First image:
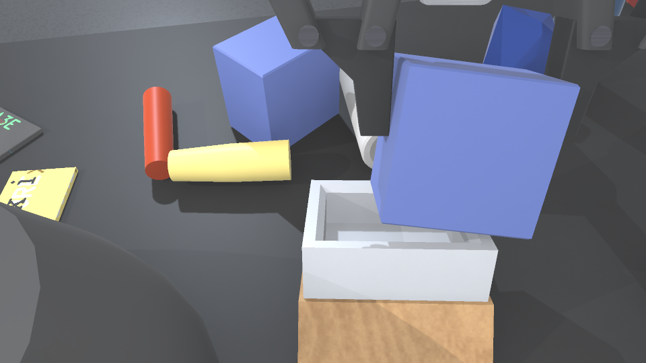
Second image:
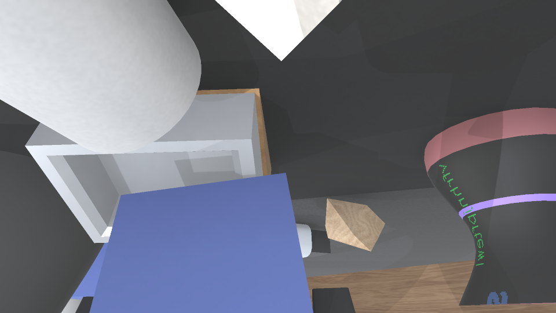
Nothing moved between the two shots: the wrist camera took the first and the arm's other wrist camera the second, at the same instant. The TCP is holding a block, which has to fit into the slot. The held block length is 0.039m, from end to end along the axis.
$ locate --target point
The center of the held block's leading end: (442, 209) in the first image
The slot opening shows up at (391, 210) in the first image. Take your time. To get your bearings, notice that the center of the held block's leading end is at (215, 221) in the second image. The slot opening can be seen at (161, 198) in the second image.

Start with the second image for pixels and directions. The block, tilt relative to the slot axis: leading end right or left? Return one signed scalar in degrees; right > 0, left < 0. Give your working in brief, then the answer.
Leading end at (215, 221)
20 mm back along its center line: (214, 291)
If it were straight, that would be at (205, 296)
The difference has a component of 7.8 px right
At about 4.55 px/mm, that's 7.8 / 4.55 = 1.7 mm
Its rear end leans asin(1.7 / 20) = 5° that way, so its leading end points left
Answer: -5

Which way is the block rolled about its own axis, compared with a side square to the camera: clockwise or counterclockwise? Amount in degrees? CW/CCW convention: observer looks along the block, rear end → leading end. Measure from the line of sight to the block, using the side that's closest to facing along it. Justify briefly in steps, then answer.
Across its leading end, its midline runs from (142, 231) to (286, 211)
Square to the camera, that would run from (139, 222) to (286, 219)
So it's rolled about 11° counterclockwise
Answer: Counterclockwise, 11°

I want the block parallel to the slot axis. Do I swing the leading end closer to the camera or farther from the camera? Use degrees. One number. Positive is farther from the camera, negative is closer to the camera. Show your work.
Leading end at (215, 221)
20 mm back along its center line: (214, 291)
If it were straight, that would be at (205, 296)
The difference has a component of 5.0 px closer to the camera
At about 2.05 px/mm, that's 5.0 / 2.05 = 2.4 mm
Its rear end leans asin(2.4 / 20) = 7° that way, so its leading end points farther from the camera
Answer: -7

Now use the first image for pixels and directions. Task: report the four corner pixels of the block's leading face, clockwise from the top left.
(371, 183), (490, 197), (527, 239), (382, 223)

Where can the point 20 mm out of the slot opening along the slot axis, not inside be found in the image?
(396, 147)

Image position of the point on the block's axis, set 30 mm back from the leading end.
(467, 103)

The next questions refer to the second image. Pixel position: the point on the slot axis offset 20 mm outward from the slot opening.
(141, 271)

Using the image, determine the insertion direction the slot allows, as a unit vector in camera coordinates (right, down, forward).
[-0.01, -0.72, 0.70]

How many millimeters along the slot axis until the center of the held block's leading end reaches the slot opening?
3.6 mm

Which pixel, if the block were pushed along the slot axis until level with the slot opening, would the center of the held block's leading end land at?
(216, 209)

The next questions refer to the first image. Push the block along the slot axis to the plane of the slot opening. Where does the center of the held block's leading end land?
(441, 220)

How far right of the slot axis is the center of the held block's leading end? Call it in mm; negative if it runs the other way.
14.3

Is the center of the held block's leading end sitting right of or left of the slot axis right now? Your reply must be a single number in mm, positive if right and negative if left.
14.3
